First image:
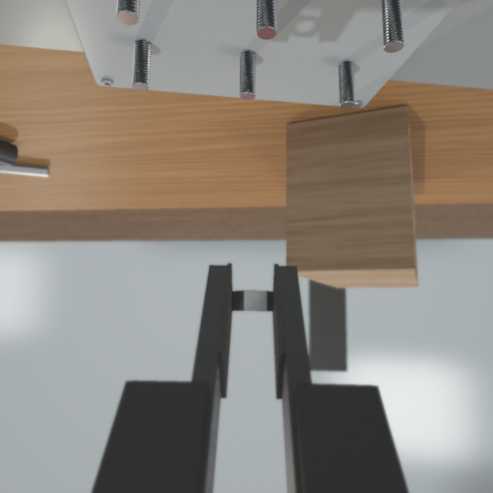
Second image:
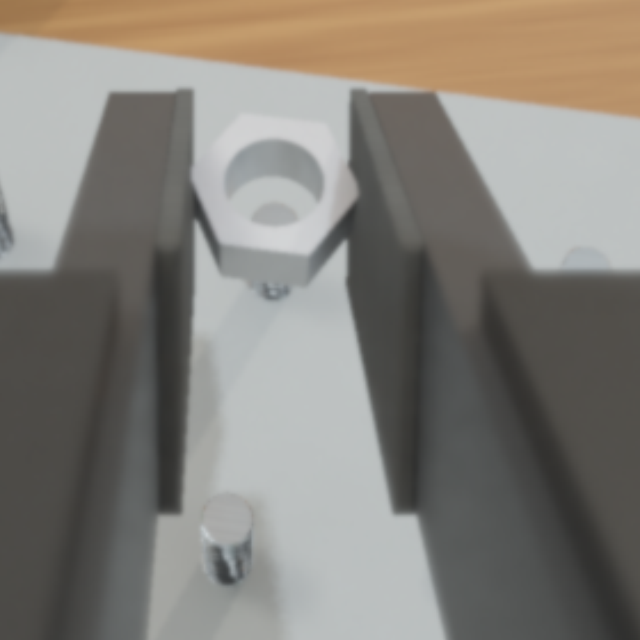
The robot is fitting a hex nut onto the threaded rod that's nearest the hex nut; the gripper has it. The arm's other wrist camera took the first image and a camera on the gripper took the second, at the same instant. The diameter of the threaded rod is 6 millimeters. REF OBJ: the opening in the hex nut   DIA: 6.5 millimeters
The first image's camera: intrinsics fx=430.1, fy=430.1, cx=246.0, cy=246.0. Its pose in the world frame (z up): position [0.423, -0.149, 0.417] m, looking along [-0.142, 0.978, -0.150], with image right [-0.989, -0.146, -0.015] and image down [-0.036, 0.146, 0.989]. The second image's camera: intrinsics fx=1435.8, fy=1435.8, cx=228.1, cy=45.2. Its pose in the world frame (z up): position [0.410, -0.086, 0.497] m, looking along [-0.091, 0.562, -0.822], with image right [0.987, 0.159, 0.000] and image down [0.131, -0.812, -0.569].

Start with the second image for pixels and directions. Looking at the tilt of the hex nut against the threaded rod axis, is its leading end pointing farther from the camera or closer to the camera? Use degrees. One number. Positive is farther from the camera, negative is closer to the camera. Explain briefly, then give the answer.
Leading end at (272, 219)
10 mm back along its center line: (275, 142)
If it were straight, that would be at (276, 142)
The difference has a component of 0.1 px closer to the camera
At about 14.07 px/mm, that's 0.1 / 14.07 = 0.0 mm
Its back end leans asin(0.0 / 10) = 0° that way
Answer: 0
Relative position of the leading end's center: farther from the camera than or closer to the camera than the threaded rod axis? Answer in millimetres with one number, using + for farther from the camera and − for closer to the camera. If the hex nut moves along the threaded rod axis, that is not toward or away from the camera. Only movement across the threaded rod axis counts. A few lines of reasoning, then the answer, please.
The second image: leading end at (272, 219), threaded rod at (227, 518)
The first image: leading end at (252, 290), threaded rod at (266, 33)
Let g be the gap along the axis, d the offset away from the second image's camera, and s the offset to the right in the second image
s ≈ 3.1 mm
In the second image it looks 19.0 mm out along the axis: 0.28 g + 0.96 d - 0.03 s = 19.0
In the first image it looks 58.4 mm out along the axis: 0.82 g + 0.57 d - 0.03 s = 58.4
Solving: g = 72.1 mm, d = -1.2 mm
Answer: -1.2
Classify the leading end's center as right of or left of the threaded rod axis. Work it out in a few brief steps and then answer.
Leading end at (272, 219), threaded rod at (227, 518)
Gap along the axis ≈ 72.4 mm
Pushed straight on, it lands at (255, 533)
Its miss has a component of 28.8 px right
Scale that way ≈ 9.21 px/mm
Offset = 28.8 / 9.21 = 3.1 mm
Answer: Right
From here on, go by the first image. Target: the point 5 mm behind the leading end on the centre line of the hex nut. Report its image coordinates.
(252, 310)
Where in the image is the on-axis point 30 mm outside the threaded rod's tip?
(265, 134)
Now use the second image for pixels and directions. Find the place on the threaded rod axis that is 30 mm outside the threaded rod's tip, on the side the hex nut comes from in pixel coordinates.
(227, 421)
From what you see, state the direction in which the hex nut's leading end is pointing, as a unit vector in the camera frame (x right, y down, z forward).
[0.01, 0.57, 0.82]
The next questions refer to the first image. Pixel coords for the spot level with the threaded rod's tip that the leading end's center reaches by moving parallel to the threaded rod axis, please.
(255, 30)
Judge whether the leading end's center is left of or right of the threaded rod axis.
Left
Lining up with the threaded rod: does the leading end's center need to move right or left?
Right
